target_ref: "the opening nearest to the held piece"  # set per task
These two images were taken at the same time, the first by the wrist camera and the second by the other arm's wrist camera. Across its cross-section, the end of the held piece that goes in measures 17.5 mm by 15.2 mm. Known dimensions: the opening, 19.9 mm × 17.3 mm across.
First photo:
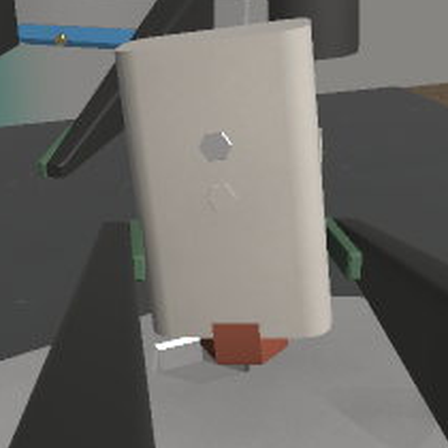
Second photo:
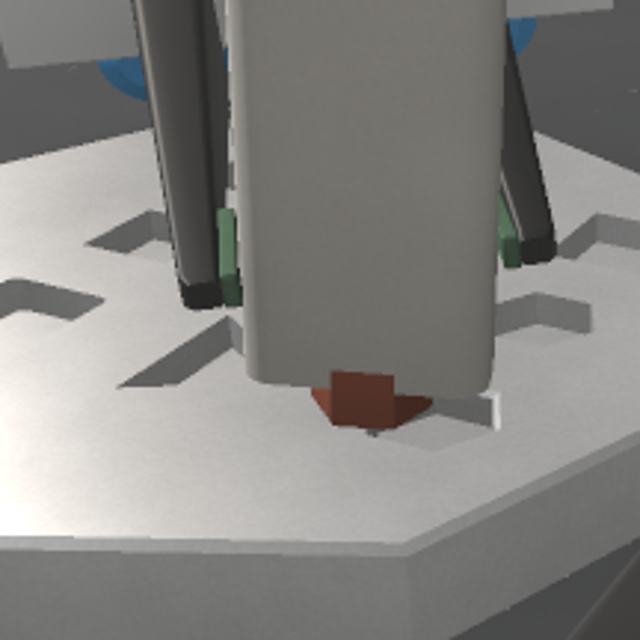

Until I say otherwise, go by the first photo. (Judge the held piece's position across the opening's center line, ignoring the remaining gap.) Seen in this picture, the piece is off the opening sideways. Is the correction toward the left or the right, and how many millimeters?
Toward the left, 8.7 mm

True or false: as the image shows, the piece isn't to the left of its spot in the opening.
True

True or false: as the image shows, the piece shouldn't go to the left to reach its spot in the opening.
False

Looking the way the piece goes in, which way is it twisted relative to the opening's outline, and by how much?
Counterclockwise, 23°

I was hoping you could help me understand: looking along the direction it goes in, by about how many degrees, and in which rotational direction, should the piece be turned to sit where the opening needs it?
23° clockwise

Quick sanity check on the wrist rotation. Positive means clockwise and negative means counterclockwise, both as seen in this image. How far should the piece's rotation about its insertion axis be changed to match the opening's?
23°

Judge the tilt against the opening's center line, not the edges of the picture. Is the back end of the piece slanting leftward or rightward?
It slants leftward.
